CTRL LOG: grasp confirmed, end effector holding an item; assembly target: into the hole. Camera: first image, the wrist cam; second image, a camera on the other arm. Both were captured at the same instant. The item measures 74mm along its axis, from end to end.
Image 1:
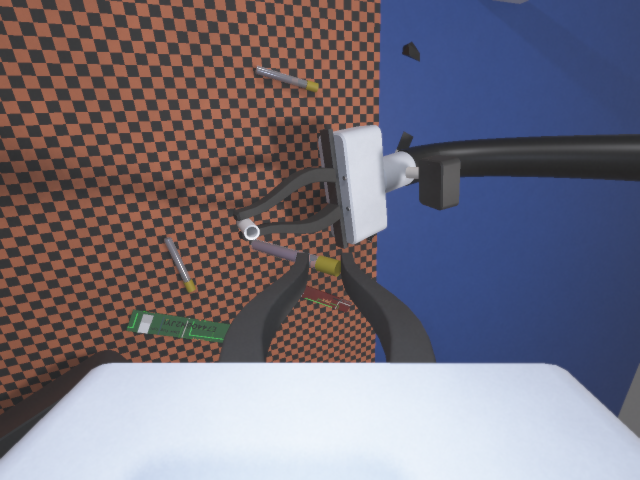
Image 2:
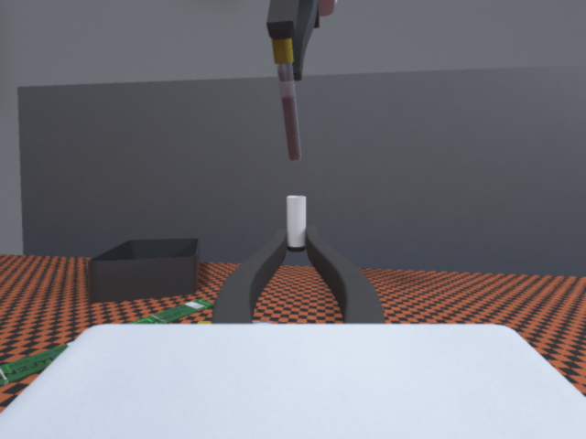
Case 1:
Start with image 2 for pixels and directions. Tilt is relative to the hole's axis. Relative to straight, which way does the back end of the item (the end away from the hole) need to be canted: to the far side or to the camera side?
Far side

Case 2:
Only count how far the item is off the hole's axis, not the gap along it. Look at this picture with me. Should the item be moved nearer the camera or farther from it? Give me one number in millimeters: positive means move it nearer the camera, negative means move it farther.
+4.6 mm

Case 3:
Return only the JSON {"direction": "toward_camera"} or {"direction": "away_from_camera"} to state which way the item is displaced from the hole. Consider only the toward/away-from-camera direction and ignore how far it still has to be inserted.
{"direction": "away_from_camera"}

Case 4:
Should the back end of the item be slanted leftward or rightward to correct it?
It should be slanted rightward.

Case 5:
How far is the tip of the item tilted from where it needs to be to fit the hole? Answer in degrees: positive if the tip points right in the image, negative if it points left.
+6°

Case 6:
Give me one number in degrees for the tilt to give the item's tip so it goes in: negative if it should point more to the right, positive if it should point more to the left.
+6°
